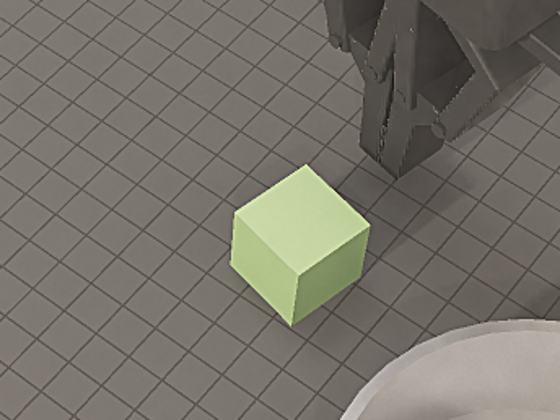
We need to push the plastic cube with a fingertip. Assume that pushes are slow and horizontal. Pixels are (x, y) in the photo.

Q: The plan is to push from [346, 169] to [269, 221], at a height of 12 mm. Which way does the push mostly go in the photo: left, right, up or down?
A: left

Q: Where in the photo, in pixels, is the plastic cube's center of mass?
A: [298, 245]

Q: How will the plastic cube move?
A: It slides, and turns counterclockwise by about 35° (seen from above).
